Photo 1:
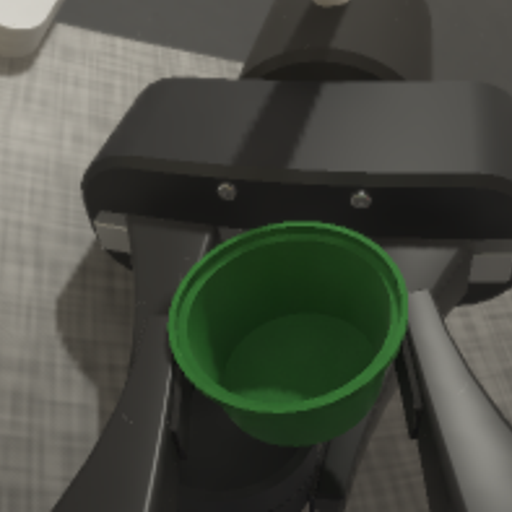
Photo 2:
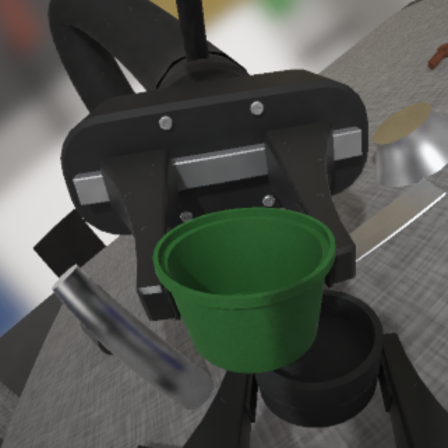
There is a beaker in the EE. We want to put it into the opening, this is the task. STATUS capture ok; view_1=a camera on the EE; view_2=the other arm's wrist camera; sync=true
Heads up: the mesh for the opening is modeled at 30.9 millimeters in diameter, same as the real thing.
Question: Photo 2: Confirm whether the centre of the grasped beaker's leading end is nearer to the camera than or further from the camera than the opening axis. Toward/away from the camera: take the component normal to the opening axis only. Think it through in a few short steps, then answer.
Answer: Photo 2: leading end at (254, 327), opening at (314, 334)
Photo 1: leading end at (300, 375), opening at (221, 421)
Let g be the gap along the axis, d the offset away from photo 2's camera, and s the offset to the right in photo 2
s ≈ -14.3 mm
In photo 2 it looks 2.4 mm out along the axis: 0.63 g + 0.77 d + 0.09 s = 2.4
In photo 1 it looks 5.2 mm out along the axis: 0.51 g - 0.81 d + 0.29 s = 5.2
Solving: g = 11.3 mm, d = -4.4 mm
Final answer: nearer
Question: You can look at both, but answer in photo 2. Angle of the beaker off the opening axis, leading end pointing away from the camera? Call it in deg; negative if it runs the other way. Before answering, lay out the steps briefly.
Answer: Leading end at (254, 327)
20 mm back along its center line: (244, 255)
If it were straight, that would be at (239, 262)
The difference has a component of 6.4 px further from the camera
At about 2.99 px/mm, that's 6.4 / 2.99 = 2.1 mm
Its rear end leans asin(2.1 / 20) = 6° that way, so its leading end points nearer to the camera
Final answer: -6
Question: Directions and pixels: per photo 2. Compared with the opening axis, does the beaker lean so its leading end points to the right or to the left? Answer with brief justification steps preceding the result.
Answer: Leading end at (254, 327)
20 mm back along its center line: (244, 255)
If it were straight, that would be at (239, 262)
The difference has a component of 5.1 px to the right
At about 4.98 px/mm, that's 5.1 / 4.98 = 1.0 mm
Its rear end leans asin(1.0 / 20) = 3° that way, so its leading end points to the left
Final answer: left
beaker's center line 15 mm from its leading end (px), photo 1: (292, 334)
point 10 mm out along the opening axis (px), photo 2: (313, 309)
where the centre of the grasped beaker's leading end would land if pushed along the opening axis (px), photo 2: (260, 354)
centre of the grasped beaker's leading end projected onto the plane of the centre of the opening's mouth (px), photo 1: (302, 406)
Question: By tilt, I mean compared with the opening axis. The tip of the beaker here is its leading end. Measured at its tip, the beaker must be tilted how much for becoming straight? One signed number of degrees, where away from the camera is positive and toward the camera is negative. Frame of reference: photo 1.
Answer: -5°
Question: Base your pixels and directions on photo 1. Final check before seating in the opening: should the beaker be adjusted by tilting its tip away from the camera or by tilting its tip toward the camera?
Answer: It should be adjusted by tilting its tip 5° toward the camera.
